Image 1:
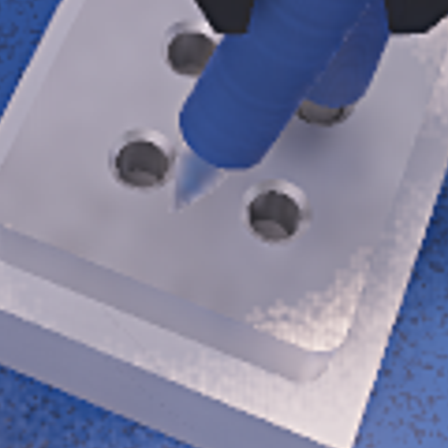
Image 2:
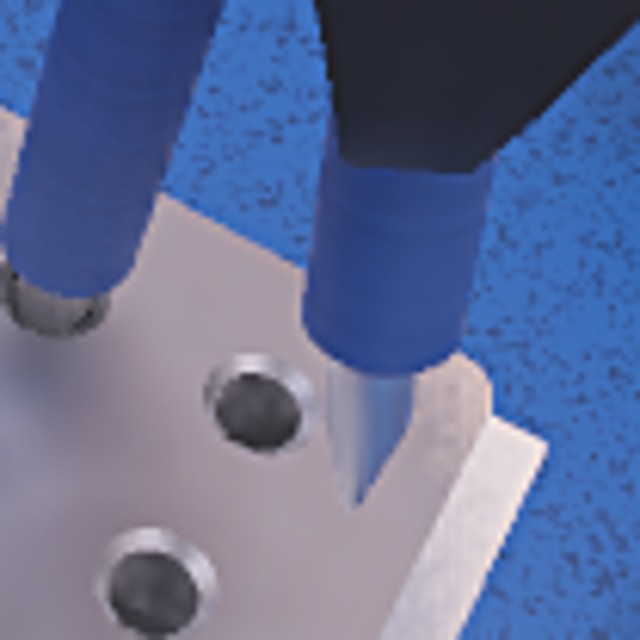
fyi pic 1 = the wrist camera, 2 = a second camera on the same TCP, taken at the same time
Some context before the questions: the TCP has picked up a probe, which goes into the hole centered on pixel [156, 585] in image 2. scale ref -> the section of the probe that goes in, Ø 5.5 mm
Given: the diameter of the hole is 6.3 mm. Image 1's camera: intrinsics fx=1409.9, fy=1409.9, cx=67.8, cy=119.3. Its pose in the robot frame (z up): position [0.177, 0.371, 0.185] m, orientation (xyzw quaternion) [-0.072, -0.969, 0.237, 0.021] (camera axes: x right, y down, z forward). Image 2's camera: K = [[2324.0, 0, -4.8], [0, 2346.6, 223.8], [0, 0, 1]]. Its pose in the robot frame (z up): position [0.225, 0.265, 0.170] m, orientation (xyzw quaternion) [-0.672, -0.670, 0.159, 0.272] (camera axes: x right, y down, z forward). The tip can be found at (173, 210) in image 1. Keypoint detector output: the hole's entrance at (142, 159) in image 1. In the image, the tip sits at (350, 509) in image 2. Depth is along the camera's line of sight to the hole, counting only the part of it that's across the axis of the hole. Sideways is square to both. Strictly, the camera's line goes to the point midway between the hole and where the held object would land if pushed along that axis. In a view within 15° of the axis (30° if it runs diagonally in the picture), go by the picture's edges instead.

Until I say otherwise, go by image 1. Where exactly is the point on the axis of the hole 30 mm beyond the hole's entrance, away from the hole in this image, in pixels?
(158, 28)

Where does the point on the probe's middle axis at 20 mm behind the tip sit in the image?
(240, 104)

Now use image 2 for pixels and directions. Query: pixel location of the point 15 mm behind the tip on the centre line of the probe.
(380, 328)

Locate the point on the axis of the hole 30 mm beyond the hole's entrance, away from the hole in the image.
(267, 337)

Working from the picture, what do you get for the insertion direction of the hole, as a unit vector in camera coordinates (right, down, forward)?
[-0.15, 0.58, 0.80]

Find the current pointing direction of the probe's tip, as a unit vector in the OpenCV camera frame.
[-0.03, 0.79, 0.62]

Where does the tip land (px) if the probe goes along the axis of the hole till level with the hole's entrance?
(313, 575)

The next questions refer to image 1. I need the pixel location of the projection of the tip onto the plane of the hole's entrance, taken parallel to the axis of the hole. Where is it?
(167, 242)

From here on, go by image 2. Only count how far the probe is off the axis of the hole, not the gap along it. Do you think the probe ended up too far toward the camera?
No

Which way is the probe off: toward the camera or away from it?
Away from the camera, 6.3 mm.

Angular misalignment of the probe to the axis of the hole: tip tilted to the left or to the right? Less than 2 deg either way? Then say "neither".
right

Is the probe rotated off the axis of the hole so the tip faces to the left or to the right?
right

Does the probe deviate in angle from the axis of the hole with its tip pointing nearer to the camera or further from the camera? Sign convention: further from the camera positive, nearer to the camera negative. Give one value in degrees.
-11

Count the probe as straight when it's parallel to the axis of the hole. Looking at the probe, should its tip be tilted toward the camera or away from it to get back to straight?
away
